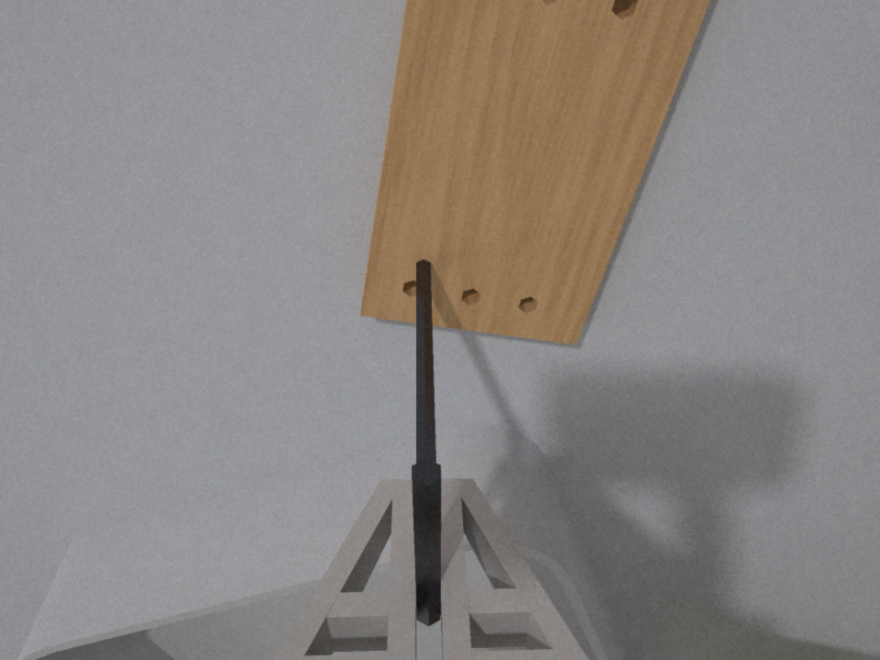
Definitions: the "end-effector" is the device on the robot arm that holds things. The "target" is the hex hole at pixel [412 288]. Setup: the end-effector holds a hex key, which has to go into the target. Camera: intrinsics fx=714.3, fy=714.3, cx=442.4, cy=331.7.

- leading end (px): (423, 265)
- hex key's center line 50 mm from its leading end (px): (426, 470)
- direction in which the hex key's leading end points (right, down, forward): [-0.03, -0.64, 0.77]
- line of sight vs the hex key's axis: 35°
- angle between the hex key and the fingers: 2°
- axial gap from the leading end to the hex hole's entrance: 0.2 mm
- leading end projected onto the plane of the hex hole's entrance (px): (423, 264)
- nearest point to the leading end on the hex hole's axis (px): (412, 289)
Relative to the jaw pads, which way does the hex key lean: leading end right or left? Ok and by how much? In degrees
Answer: 0°
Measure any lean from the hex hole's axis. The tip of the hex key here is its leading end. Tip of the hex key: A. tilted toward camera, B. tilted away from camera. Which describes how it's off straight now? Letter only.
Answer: A
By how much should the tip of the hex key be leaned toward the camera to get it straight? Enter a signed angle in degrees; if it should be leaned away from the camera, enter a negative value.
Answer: -2°
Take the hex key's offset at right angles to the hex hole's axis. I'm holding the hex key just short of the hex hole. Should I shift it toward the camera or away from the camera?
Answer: I should shift it away from the camera.
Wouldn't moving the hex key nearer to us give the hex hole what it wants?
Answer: No
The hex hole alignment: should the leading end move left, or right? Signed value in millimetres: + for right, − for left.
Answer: -2.2
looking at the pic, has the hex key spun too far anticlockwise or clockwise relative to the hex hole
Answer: anticlockwise
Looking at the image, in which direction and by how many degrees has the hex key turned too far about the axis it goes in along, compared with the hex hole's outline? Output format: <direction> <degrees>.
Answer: counterclockwise 11
